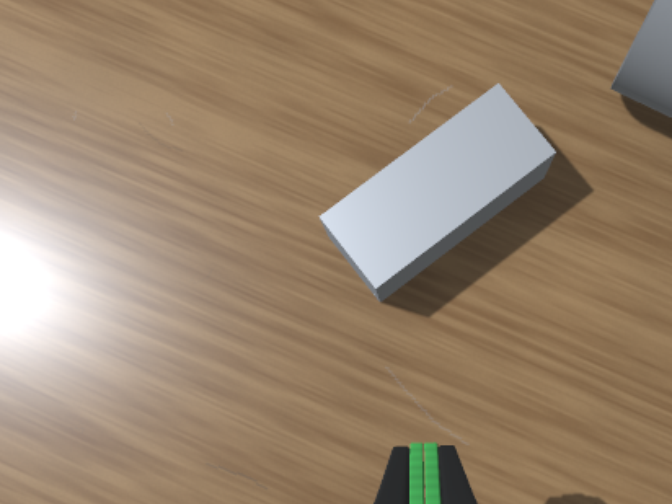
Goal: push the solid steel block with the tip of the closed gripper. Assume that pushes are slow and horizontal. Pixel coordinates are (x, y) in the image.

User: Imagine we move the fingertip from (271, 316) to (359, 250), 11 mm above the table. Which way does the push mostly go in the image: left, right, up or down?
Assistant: right

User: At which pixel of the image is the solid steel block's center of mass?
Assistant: (437, 196)

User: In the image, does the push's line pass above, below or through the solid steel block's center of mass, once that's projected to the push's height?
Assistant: Through it

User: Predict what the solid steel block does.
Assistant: It slides along with almost no turn.
